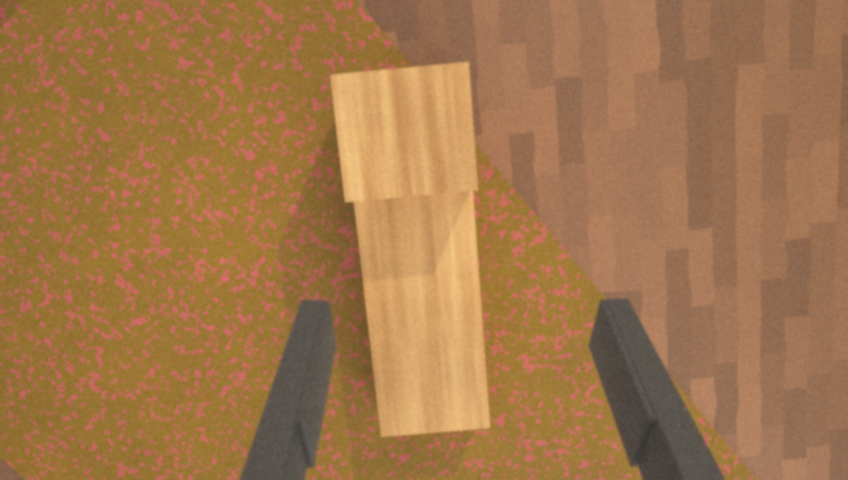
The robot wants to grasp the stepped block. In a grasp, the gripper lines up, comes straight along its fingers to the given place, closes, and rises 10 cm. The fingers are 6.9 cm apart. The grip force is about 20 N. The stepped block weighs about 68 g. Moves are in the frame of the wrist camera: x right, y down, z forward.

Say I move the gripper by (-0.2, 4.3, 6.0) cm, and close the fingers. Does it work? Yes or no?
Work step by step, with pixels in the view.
Open fingertips: (355, 410) and (536, 409)
Their height above the table: 0.9 cm
Way in: clear.
The fingers overlap it by 1.0 cm from their tips.
Width at the pads: 4.0 cm
Once gripped, the pads press on it head-on.
Weight: about 68 g
Center of mass: (417, 233)
The pads can hold that.
Answer: Yes
